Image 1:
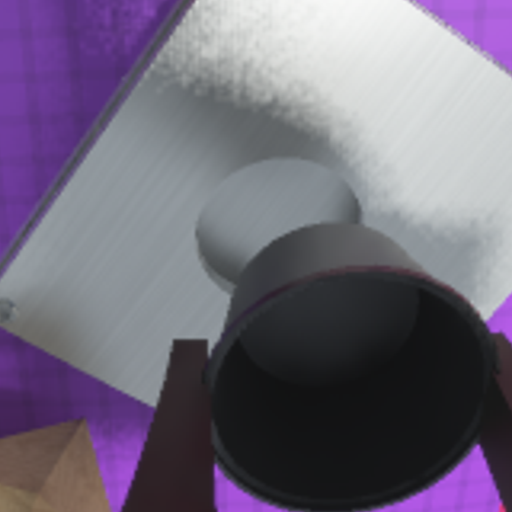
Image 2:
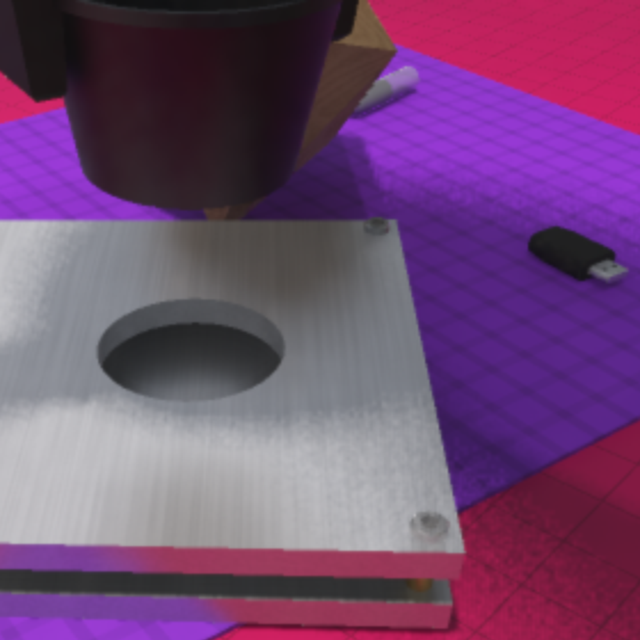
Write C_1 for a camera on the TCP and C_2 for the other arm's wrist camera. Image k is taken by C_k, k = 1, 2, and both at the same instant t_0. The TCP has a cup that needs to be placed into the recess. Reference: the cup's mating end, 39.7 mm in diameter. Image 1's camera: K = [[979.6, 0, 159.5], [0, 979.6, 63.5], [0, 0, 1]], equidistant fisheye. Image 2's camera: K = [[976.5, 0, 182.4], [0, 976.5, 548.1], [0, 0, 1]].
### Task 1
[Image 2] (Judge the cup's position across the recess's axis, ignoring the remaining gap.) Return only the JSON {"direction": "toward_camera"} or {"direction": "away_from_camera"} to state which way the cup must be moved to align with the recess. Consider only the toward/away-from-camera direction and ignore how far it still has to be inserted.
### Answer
{"direction": "away_from_camera"}

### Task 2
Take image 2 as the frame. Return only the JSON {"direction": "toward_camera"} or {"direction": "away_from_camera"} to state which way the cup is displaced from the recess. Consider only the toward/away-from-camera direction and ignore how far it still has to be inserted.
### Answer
{"direction": "toward_camera"}

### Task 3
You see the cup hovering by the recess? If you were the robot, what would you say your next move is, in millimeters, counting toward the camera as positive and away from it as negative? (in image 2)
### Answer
-8.8 mm

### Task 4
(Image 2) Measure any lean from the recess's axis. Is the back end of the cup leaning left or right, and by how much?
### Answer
Right, 2°
